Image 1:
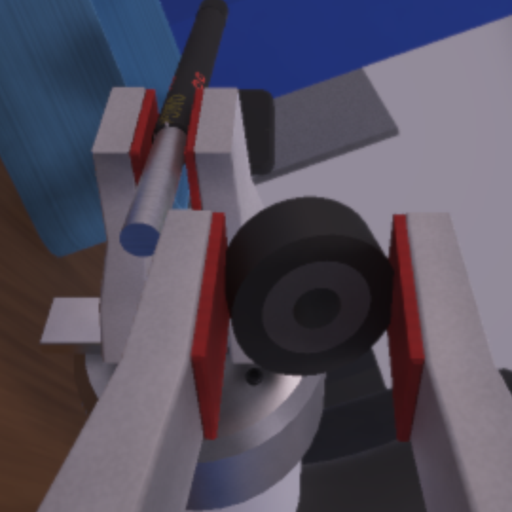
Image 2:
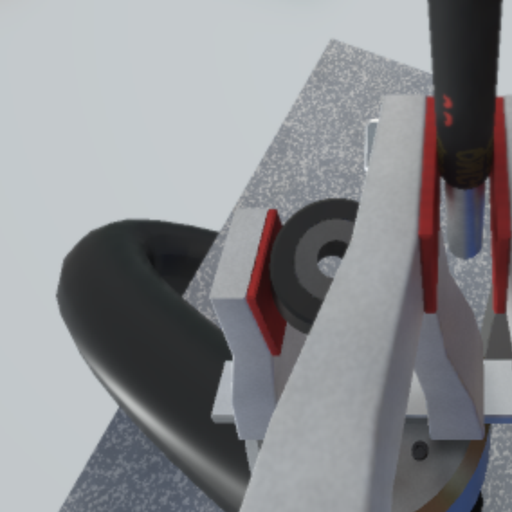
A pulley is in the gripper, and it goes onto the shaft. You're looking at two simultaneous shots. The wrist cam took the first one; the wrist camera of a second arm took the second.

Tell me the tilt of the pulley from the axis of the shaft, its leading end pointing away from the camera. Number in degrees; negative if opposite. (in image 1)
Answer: +7

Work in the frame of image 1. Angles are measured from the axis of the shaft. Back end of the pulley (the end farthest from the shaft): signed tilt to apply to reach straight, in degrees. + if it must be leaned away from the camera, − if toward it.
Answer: 7°

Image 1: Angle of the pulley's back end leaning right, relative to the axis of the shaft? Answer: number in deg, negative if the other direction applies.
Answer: +12

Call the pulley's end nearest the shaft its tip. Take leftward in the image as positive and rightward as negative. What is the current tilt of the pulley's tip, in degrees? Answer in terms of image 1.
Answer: 12°

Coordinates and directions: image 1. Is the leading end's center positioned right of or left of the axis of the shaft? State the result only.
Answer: right

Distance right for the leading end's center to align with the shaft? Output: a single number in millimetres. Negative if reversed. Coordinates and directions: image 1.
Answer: -29.7
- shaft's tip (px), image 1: (140, 240)
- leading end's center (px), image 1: (299, 263)
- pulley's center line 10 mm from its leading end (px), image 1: (312, 295)
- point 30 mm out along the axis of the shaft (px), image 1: (102, 361)
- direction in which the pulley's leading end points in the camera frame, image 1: [-0.23, -0.40, 0.89]
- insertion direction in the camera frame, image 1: [0.00, -0.48, 0.88]
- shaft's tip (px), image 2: (465, 241)
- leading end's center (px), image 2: (335, 258)
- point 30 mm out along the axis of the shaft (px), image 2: (465, 284)
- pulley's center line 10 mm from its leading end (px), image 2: (332, 269)
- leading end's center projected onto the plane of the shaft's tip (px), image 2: (333, 253)
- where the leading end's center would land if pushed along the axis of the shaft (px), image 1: (299, 251)
